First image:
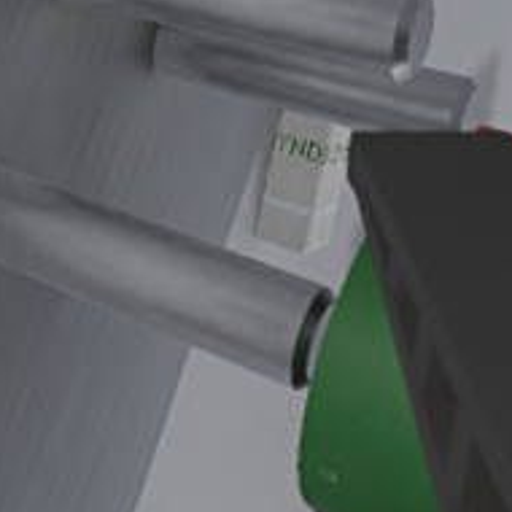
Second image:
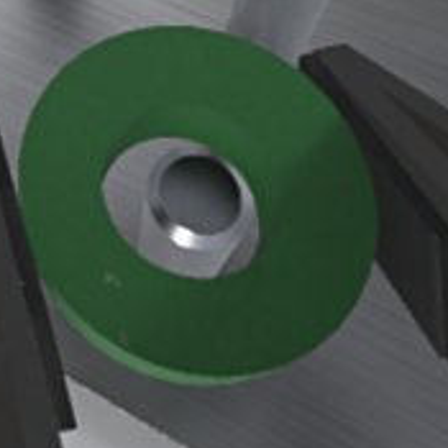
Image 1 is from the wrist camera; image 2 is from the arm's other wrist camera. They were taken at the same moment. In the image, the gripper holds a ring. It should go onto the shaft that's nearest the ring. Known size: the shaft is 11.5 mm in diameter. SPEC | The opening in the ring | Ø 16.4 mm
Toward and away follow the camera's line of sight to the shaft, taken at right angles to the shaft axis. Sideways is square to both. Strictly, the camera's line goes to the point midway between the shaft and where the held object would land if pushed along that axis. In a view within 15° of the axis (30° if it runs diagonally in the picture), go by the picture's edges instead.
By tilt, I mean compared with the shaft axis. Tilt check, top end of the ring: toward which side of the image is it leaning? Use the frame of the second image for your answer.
Right

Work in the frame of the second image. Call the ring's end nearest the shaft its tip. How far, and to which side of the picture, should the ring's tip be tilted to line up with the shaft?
2° to the right

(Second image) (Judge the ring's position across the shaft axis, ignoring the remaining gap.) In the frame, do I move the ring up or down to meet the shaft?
up

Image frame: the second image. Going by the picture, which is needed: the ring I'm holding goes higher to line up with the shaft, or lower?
higher

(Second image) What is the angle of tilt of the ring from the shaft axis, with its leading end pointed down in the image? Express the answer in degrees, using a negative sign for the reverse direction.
1

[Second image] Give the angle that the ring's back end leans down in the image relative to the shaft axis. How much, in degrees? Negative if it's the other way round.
-1

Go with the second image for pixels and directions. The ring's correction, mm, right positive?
3.2 mm

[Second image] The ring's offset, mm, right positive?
-3.2 mm
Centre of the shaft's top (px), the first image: (324, 343)
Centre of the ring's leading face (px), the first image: (363, 344)
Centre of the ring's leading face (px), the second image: (177, 214)
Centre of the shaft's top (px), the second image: (200, 194)
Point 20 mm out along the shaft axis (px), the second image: (214, 155)
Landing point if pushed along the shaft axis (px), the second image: (175, 221)
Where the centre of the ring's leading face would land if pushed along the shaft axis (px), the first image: (318, 326)
